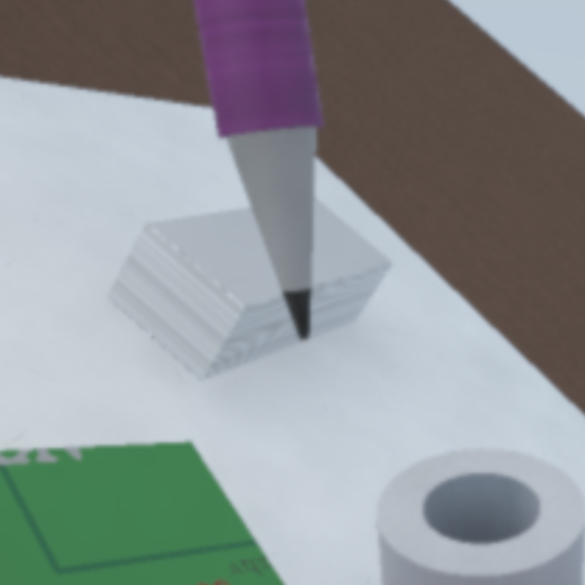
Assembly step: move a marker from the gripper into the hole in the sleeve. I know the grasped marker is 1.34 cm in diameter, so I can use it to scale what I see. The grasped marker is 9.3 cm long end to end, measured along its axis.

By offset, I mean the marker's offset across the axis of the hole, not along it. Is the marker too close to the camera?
No.
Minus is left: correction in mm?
20.8 mm
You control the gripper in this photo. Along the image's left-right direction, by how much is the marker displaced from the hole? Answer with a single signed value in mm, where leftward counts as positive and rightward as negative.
+20.8 mm
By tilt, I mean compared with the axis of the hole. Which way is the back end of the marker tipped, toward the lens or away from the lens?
Away from the lens
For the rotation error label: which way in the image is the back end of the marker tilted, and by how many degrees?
Left, 4.5°
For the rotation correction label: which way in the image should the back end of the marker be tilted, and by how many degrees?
Right, 4.5°
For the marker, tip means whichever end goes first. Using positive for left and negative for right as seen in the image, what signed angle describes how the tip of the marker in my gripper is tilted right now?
-4.5°
